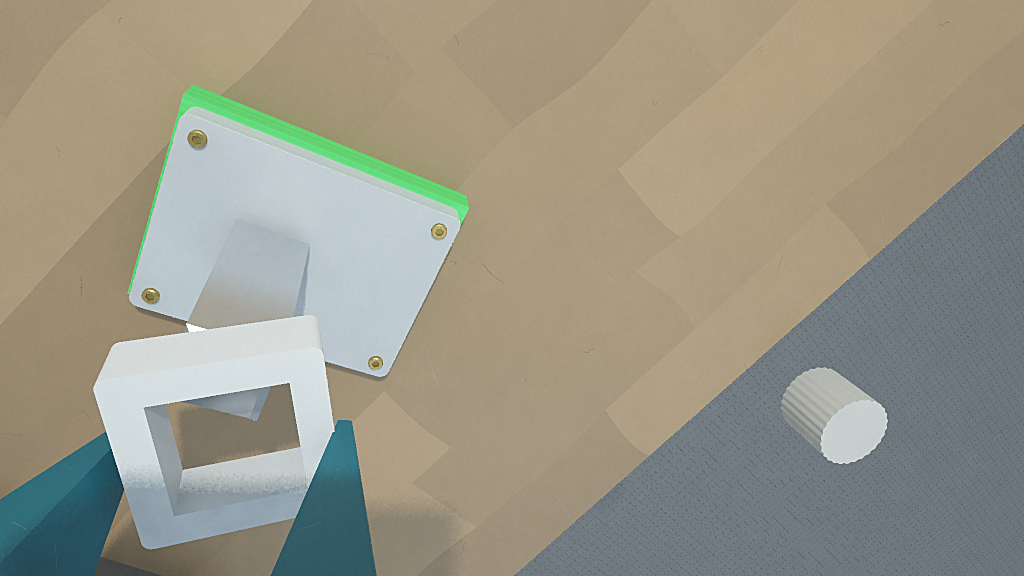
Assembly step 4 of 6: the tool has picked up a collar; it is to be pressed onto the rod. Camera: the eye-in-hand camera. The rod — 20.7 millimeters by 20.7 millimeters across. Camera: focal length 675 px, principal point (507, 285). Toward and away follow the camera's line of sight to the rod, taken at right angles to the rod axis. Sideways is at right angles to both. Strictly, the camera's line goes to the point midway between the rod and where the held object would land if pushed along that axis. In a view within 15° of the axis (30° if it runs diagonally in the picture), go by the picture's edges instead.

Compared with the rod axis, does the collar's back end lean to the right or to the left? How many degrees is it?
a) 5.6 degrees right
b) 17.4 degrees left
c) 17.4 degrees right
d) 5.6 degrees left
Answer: a

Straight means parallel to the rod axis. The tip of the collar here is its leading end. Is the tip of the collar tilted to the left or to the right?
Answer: The tip is tilted to the left.

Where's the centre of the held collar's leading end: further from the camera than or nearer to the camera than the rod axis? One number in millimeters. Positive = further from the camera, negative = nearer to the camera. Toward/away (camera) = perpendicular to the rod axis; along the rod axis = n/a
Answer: +2

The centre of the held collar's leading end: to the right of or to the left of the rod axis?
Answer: Right

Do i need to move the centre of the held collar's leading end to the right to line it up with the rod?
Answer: No

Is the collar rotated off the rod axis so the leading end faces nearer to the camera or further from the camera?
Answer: Further

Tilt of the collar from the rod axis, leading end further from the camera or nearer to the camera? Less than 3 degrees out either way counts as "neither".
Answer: Further

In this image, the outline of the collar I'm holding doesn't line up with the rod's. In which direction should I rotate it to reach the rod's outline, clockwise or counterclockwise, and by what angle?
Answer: Clockwise, 26.3°.

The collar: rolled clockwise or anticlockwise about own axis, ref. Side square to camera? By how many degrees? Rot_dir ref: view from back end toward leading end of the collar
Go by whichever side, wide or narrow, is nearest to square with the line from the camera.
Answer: 14.0 degrees anticlockwise

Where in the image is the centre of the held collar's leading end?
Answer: (234, 409)

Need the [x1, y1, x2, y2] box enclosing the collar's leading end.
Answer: [108, 313, 339, 502]

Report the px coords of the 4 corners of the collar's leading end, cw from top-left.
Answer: (108, 343), (317, 313), (339, 464), (155, 502)

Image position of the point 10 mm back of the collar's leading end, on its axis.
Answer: (232, 436)

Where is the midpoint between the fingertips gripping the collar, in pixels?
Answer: (241, 424)

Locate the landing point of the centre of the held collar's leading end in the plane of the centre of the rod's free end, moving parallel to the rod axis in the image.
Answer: (240, 391)

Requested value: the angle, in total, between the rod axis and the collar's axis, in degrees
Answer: 10.8
